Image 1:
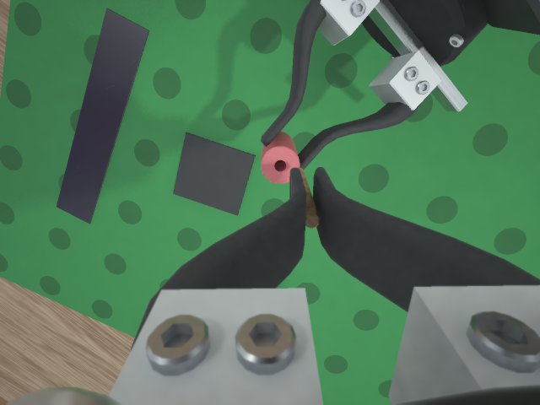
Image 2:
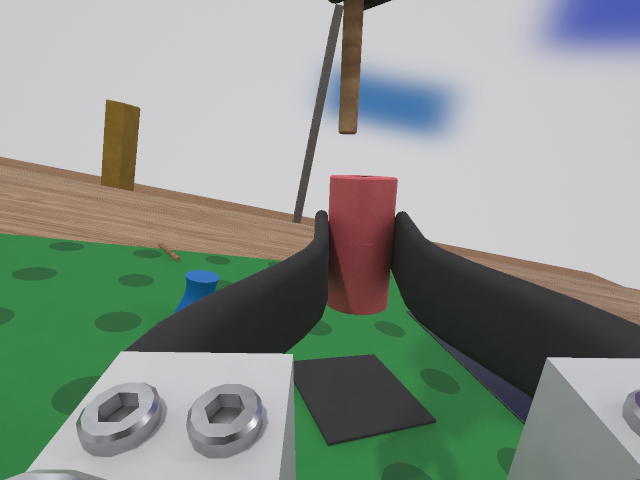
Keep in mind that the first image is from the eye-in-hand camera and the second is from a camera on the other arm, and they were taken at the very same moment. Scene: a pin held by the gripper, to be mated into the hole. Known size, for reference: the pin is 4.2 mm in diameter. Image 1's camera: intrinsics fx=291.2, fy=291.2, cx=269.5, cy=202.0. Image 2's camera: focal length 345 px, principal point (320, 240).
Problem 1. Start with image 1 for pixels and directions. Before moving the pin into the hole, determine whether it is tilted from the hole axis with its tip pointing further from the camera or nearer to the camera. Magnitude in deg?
0 degrees
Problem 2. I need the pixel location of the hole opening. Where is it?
(280, 165)
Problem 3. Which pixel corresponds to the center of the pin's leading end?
(298, 172)
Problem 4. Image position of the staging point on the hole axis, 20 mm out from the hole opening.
(281, 182)
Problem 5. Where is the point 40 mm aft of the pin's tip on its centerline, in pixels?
(311, 220)
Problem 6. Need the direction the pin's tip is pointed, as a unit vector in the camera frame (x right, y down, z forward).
[0.00, -0.41, 0.91]
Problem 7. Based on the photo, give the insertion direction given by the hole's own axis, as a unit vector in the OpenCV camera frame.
[0.01, -0.41, 0.91]
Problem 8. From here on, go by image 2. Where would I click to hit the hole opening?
(363, 176)
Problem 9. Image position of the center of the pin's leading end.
(347, 133)
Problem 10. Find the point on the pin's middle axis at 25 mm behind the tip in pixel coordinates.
(353, 8)
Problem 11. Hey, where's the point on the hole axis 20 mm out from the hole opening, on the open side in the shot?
(368, 88)
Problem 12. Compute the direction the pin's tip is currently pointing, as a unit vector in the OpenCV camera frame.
[-0.03, 0.97, 0.22]
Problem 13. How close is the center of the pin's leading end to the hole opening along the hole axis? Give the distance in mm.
9 mm
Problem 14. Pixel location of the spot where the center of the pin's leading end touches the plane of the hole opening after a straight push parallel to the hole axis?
(345, 176)
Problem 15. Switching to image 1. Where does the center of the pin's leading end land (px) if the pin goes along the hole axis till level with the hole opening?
(296, 164)
